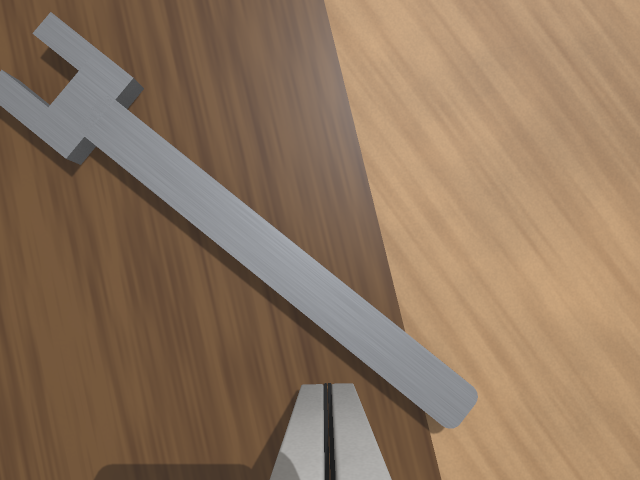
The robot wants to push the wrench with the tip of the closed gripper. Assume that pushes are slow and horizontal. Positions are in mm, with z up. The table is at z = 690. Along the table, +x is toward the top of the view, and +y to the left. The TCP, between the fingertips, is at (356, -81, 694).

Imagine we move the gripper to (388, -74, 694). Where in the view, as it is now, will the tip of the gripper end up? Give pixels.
(304, 281)

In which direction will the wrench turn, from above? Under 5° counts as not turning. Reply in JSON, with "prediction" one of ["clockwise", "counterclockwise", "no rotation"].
{"prediction": "counterclockwise"}
